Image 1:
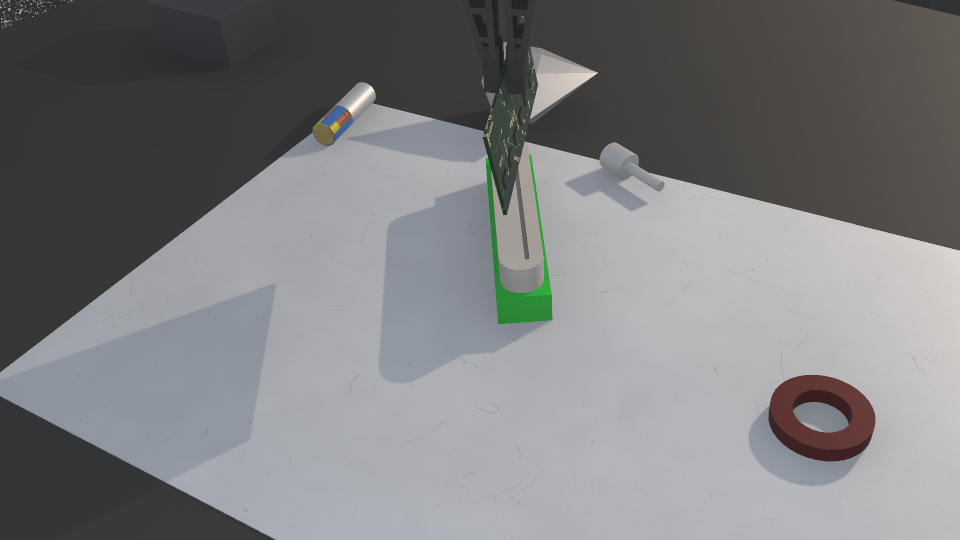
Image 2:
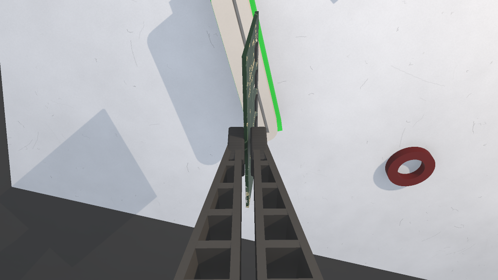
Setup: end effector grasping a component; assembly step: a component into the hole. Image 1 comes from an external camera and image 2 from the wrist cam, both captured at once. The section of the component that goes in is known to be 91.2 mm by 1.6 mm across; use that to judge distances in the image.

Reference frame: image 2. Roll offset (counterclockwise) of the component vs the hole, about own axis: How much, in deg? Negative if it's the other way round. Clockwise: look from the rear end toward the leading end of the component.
-13
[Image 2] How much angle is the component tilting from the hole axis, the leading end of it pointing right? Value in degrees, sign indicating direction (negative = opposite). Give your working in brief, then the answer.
Leading end at (256,95)
30 mm back along its center line: (249,132)
If it were straight, that would be at (257,126)
The difference has a component of 8.3 px left
At about 2.14 px/mm, that's 8.3 / 2.14 = 3.9 mm
Its rear end leans asin(3.9 / 30) = 7° that way, so its leading end points right
Final answer: 7
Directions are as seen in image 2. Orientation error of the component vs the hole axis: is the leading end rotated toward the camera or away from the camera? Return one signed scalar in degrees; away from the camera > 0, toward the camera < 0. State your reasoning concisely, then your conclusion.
Leading end at (256,95)
30 mm back along its center line: (249,132)
If it were straight, that would be at (257,126)
The difference has a component of 5.8 px away from the camera
At about 1.75 px/mm, that's 5.8 / 1.75 = 3.3 mm
Its rear end leans asin(3.3 / 30) = 6° that way, so its leading end points toward the camera
Final answer: -6
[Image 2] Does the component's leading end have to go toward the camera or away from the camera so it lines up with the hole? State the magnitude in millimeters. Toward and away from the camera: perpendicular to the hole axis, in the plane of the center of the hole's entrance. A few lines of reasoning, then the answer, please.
Image 2: leading end at (256,95), hole at (252,72)
Image 1: leading end at (522,145), hole at (519,197)
Let g be the gap along the axis, d the offset away from image 2's camera, and s the offset to the right in image 2
s ≈ 2.1 mm
In image 2 it looks 11.9 mm out along the axis: 0.43 g + 0.9 d - 0.01 s = 11.9
In image 1 it looks 22.8 mm out along the axis: 0.82 g - 0.56 d - 0.1 s = 22.8
Solving: g = 28.0 mm, d = -0.1 mm
Final answer: away, 0.1 mm
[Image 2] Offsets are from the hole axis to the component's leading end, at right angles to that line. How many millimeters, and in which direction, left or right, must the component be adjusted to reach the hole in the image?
2.1 mm, left
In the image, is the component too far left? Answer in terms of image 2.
No
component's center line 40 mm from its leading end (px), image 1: (504,69)
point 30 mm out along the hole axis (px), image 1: (516,141)
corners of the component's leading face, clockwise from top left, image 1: (534,88), (537,88), (507,211), (504,211)
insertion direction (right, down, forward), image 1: [0.07, 0.77, 0.63]
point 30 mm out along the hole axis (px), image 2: (252,97)
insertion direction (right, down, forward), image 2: [0.01, -0.60, 0.80]
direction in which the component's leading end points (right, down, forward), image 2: [0.13, -0.68, 0.72]
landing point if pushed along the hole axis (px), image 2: (256,72)
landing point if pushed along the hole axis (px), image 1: (524,197)
